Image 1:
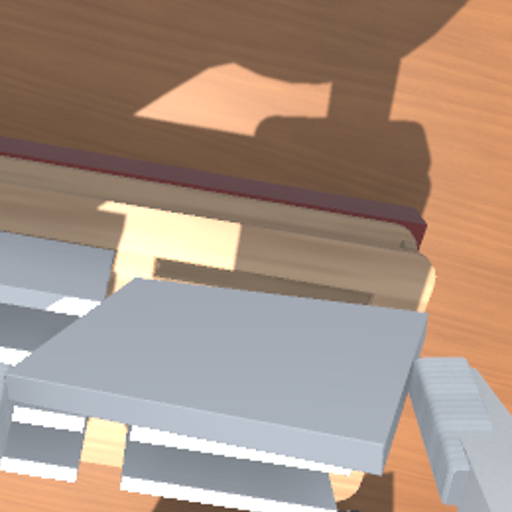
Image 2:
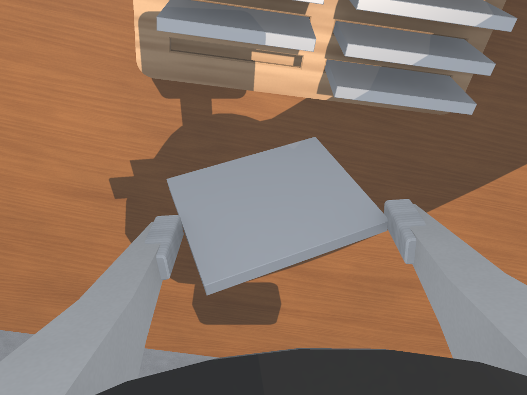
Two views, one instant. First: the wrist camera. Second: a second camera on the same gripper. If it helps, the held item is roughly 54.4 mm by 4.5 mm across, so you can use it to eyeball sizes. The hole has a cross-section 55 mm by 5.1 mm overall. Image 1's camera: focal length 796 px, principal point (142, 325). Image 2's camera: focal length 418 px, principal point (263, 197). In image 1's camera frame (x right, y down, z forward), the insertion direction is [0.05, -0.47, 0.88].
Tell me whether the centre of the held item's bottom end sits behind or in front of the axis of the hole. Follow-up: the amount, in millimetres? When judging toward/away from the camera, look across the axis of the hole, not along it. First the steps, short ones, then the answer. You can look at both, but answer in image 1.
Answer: Image 1: leading end at (271, 304), hole at (262, 286)
Image 2: leading end at (244, 161), hole at (236, 53)
Let g be the gap along the axis, d the offset away from image 1's camera, and s the offset to the right in image 1
s ≈ 1.0 mm
In image 1 it looks 3.6 mm out along the axis: 0.43 g + 0.9 d - 0.01 s = 3.6
In image 2 it looks 34.6 mm out along the axis: 0.31 g - 0.86 d + 0.41 s = 34.6
Solving: g = 52.2 mm, d = -20.9 mm
=> In front, 20.9 mm
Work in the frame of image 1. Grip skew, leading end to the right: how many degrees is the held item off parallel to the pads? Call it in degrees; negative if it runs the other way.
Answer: +20
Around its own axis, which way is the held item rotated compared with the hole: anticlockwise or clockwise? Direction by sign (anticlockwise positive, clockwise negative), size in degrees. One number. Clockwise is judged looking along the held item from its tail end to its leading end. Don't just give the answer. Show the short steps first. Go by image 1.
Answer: Across its leading end, its midline runs from (136, 287) to (427, 324)
Matched to the hole, that would run from (138, 260) to (419, 354)
So it's rolled about 12° anticlockwise
=> +12
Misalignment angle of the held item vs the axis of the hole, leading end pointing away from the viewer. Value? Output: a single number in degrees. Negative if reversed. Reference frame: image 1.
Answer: +10
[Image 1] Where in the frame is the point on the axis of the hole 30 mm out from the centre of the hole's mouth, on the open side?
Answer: (273, 344)
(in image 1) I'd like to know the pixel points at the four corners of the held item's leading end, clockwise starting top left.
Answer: (135, 276), (428, 312), (425, 336), (136, 298)
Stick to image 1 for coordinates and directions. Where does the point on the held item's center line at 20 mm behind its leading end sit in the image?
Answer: (236, 346)
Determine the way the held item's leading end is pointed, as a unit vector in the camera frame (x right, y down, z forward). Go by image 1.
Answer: [0.41, -0.36, 0.84]
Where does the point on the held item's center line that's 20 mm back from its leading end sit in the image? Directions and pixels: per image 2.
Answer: (266, 196)
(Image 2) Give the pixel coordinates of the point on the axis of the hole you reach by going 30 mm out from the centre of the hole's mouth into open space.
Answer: (232, 80)
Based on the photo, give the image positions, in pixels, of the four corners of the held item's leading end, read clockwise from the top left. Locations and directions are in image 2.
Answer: (166, 178), (315, 136), (314, 146), (169, 188)
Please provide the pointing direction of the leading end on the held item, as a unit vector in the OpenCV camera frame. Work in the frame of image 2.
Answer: [-0.37, -0.61, 0.70]
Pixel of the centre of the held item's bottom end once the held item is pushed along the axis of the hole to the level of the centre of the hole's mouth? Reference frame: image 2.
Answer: (248, 99)
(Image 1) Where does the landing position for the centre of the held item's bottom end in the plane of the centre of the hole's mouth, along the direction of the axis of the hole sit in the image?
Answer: (252, 208)
